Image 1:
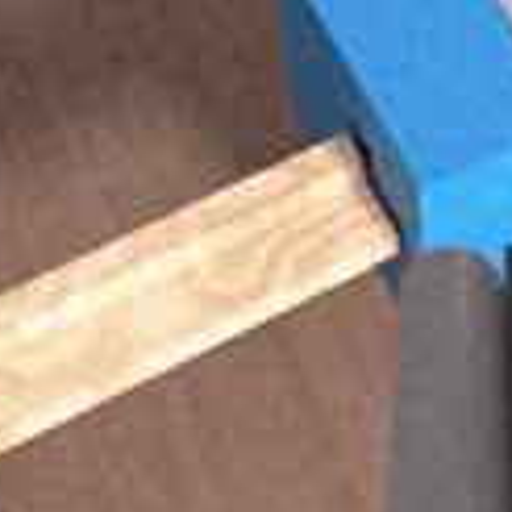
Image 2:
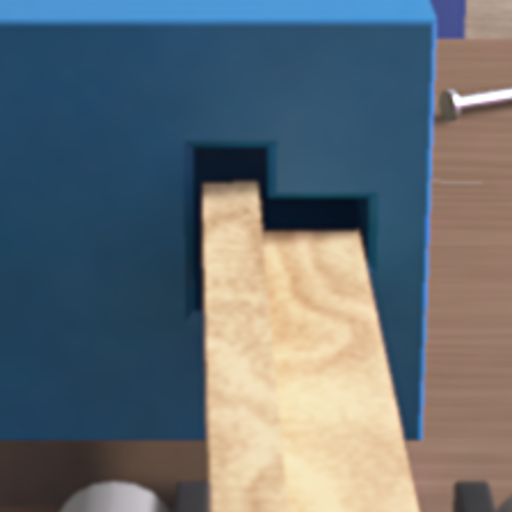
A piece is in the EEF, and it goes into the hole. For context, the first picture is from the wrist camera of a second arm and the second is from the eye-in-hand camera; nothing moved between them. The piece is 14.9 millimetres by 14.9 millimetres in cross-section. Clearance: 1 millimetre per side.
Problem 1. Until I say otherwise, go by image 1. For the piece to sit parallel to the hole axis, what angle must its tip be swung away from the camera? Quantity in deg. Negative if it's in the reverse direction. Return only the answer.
1.3
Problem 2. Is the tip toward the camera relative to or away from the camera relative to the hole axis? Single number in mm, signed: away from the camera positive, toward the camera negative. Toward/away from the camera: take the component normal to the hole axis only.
1.7
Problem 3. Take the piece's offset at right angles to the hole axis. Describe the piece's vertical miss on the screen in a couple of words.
Too far down
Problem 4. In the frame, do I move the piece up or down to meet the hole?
up
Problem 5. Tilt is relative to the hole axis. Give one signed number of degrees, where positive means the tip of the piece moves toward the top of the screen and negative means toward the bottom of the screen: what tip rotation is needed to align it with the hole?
-2.6
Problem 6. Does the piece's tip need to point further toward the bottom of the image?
Yes
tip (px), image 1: (373, 201)
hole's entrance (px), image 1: (375, 193)
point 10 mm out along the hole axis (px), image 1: (309, 221)
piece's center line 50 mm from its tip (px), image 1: (29, 369)
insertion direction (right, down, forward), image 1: [0.89, -0.34, 0.31]
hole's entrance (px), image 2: (281, 233)
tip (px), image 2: (280, 254)
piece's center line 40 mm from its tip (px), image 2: (306, 477)
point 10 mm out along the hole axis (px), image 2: (283, 274)
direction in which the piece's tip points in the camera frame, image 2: [-0.03, -0.35, 0.93]
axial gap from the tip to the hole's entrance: 0.5 mm
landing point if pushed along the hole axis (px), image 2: (280, 252)
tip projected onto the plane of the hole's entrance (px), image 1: (376, 200)
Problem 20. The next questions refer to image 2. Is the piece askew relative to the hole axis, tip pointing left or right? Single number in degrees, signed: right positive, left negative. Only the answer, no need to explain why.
-1.5
